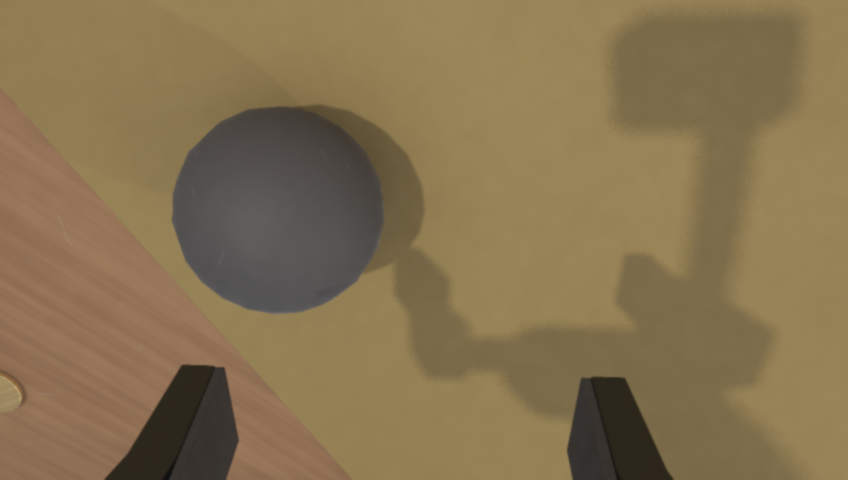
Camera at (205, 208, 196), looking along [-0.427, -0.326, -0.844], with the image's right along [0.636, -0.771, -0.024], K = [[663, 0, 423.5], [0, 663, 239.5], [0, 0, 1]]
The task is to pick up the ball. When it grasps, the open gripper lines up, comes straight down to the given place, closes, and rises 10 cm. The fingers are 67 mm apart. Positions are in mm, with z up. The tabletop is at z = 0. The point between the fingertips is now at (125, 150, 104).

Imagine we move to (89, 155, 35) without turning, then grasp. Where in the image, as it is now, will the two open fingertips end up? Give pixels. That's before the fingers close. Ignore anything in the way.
(220, 292) and (438, 298)

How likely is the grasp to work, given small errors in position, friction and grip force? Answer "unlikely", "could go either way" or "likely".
unlikely

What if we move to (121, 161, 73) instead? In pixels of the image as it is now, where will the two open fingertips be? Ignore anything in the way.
(218, 292) and (506, 300)

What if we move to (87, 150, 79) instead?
(183, 410) and (448, 418)
